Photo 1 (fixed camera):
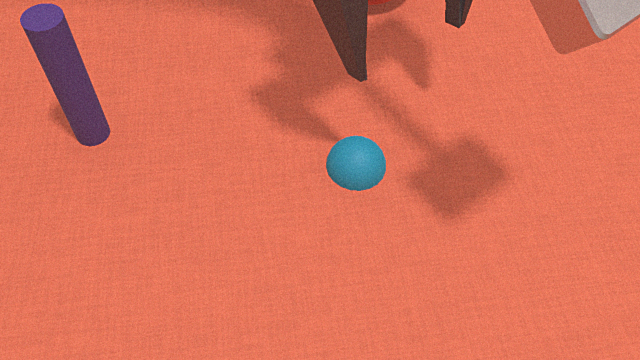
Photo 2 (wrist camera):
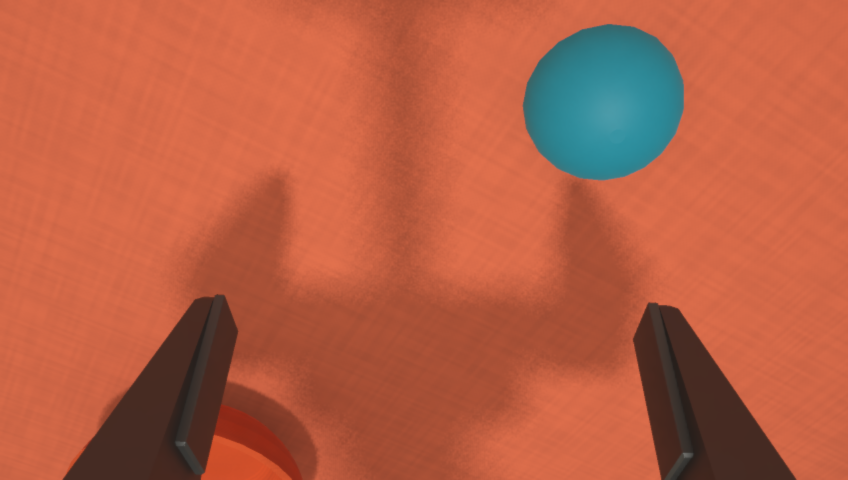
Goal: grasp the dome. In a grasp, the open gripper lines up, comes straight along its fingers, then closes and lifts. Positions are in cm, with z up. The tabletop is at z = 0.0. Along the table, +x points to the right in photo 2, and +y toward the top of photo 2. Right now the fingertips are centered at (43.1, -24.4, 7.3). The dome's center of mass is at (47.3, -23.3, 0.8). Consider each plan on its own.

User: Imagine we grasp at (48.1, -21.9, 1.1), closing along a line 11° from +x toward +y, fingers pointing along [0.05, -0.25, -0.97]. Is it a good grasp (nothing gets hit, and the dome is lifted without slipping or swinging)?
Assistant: No.

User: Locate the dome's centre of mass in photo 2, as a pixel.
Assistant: (607, 114)

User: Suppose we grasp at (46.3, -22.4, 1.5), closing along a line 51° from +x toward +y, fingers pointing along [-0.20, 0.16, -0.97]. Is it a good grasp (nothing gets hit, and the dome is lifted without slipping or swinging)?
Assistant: No.
